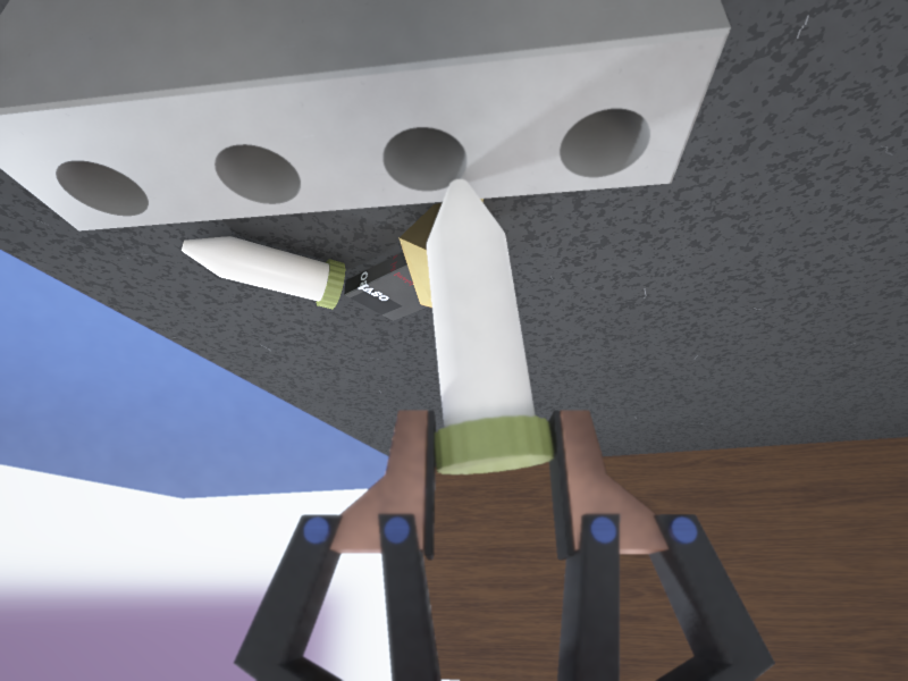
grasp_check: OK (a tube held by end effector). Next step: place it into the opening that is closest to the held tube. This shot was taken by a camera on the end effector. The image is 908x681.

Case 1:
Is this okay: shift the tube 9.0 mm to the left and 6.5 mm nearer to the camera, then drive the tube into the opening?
No. Swing the tube's rear end 6 degrees to the left and 4 degrees nearer to the camera, pivoting on its leading end. Then make that move, and slide it straight in.
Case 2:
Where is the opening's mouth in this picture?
(425, 161)
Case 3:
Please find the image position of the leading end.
(458, 185)
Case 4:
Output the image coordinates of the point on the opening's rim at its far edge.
(425, 191)
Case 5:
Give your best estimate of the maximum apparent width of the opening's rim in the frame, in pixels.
84 px
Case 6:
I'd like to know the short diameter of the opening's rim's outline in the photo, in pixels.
64 px
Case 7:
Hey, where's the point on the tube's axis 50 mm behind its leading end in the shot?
(481, 357)
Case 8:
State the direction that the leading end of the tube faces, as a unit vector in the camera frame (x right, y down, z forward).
[-0.10, -0.93, 0.36]
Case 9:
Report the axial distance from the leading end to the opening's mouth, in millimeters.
1.8 mm
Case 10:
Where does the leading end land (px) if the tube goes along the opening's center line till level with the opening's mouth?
(458, 180)
